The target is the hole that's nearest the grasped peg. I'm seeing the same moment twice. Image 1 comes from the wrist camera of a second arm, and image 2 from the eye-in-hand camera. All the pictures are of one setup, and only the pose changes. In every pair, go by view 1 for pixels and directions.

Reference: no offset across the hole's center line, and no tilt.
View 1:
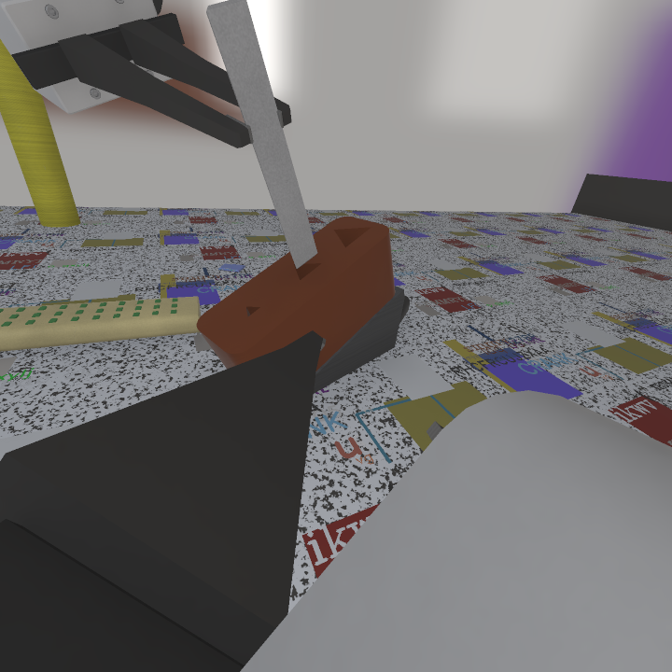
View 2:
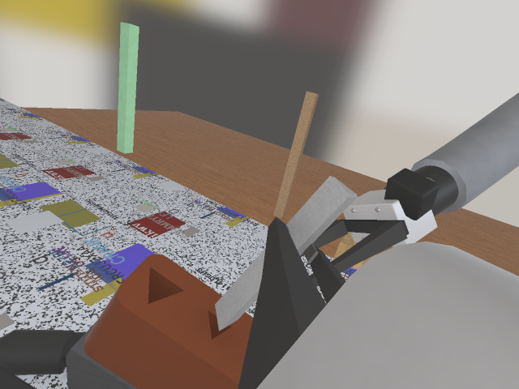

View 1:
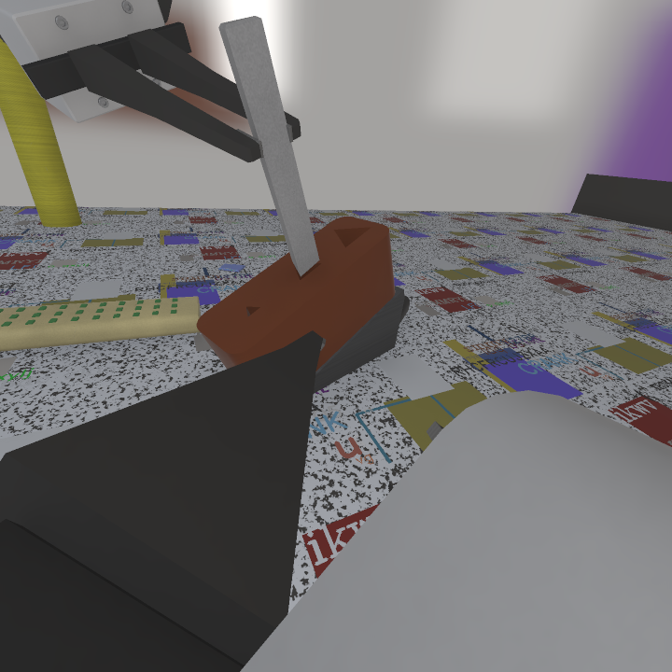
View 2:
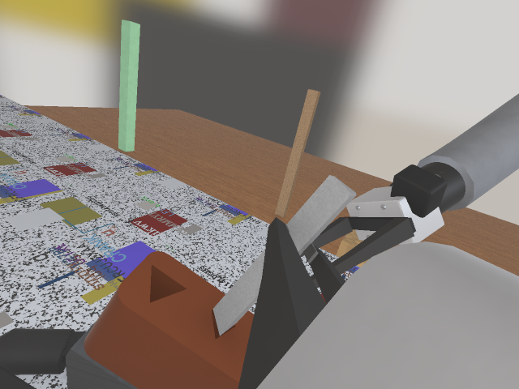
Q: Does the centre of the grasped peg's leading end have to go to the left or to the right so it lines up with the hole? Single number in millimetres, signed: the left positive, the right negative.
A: 0.0

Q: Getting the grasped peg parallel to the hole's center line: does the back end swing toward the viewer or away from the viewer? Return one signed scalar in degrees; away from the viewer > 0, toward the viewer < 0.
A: +3

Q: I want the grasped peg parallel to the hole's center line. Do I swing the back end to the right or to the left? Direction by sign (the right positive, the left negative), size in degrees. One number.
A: -2
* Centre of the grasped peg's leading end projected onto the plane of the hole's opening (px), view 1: (305, 269)

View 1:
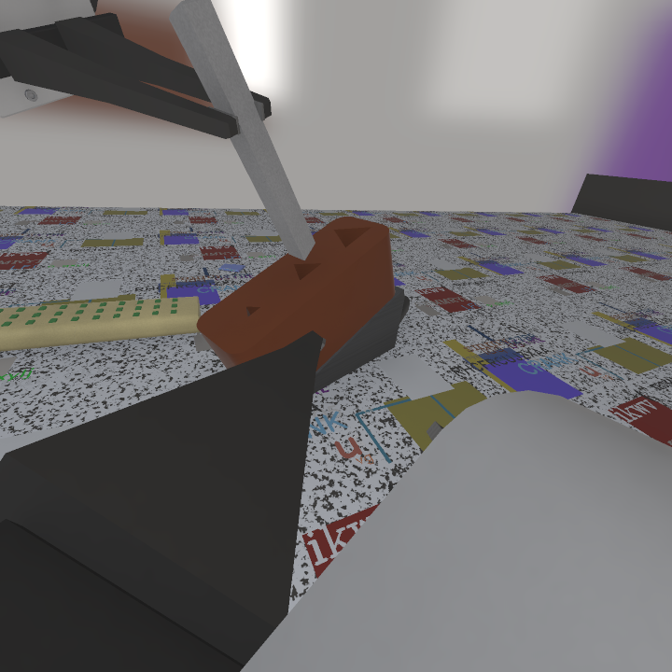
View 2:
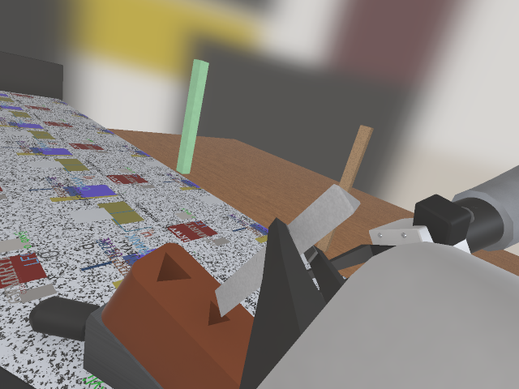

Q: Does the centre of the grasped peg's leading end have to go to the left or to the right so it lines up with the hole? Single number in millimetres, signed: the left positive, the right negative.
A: +1.7

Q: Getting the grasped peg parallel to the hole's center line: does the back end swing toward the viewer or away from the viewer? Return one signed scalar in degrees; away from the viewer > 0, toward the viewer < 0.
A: -3

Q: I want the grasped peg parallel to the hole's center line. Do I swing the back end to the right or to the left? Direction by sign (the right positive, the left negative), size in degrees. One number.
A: +7
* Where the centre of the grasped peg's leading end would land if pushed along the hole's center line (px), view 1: (308, 268)

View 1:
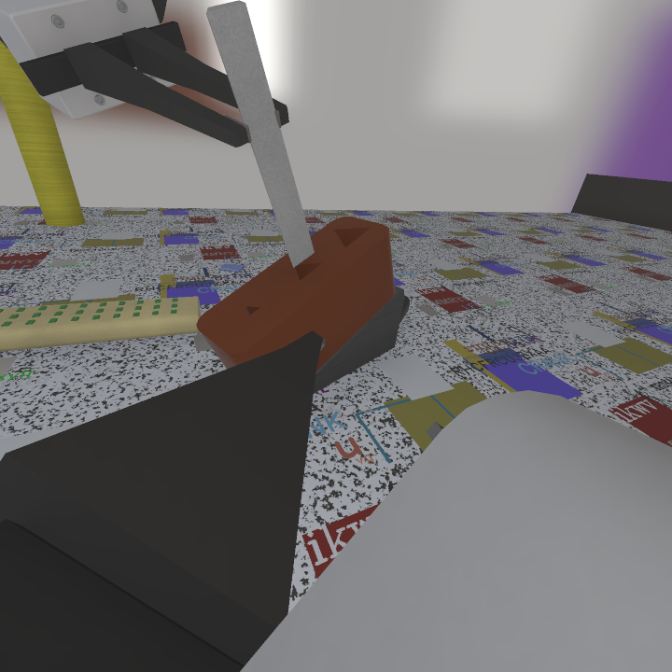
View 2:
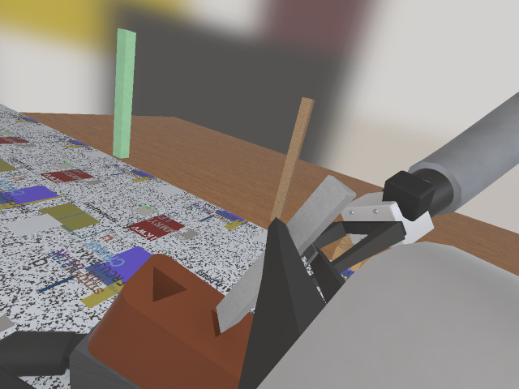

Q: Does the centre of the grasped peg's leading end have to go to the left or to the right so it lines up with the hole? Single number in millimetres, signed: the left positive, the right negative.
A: -1.5

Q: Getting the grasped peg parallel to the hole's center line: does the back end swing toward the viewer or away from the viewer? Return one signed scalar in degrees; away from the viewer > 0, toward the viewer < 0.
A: -1

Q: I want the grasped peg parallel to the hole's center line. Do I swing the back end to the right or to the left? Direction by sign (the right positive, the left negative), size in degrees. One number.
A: -1
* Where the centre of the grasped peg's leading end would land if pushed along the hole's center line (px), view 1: (301, 267)

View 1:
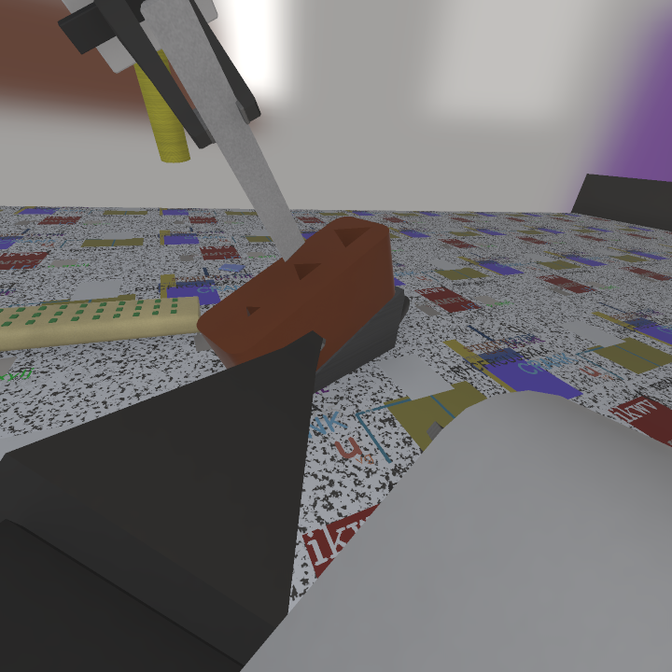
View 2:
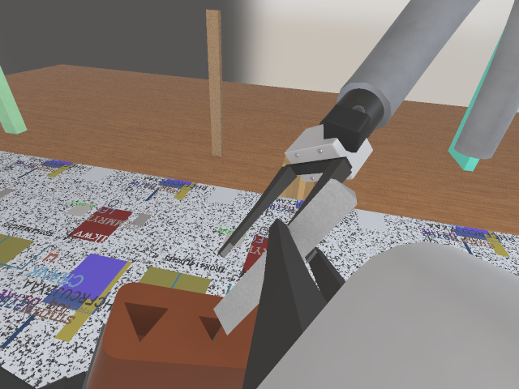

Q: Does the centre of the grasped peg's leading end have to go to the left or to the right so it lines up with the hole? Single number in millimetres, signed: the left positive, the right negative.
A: -4.5

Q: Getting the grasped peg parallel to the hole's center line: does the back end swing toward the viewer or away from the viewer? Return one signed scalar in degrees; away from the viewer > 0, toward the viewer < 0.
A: +6

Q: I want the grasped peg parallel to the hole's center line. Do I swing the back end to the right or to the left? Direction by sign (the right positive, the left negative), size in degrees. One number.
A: +8
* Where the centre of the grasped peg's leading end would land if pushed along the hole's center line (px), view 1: (296, 269)

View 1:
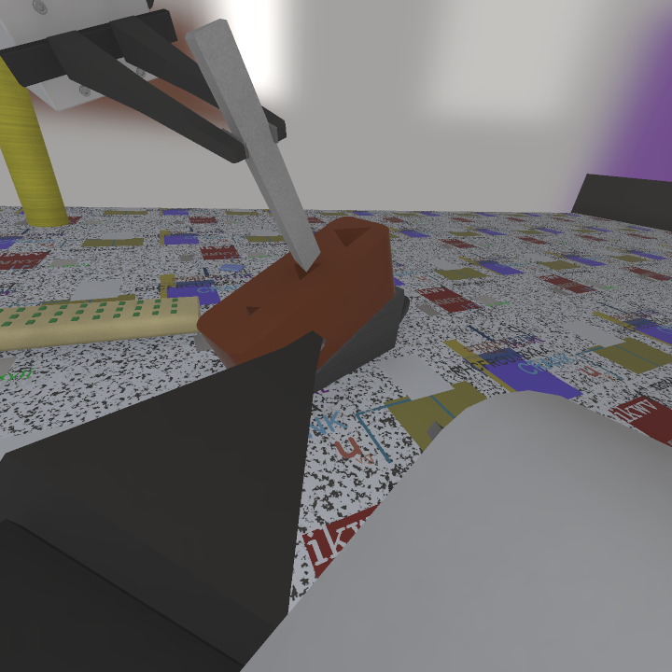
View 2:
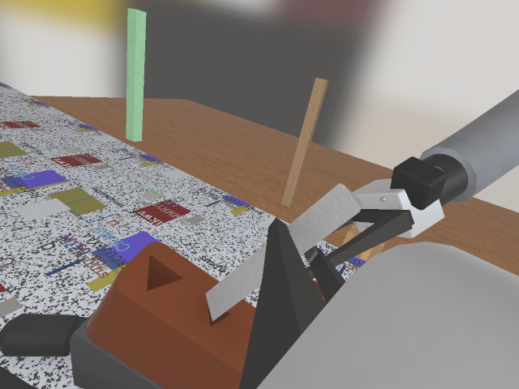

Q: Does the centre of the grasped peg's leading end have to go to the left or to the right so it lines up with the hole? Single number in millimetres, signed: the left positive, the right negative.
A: +2.4

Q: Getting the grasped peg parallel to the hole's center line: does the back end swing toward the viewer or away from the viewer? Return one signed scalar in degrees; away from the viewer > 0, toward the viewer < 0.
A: +4

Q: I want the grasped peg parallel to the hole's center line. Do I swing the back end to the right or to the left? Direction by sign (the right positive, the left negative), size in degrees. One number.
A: +6
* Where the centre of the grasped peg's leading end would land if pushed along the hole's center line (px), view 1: (308, 266)
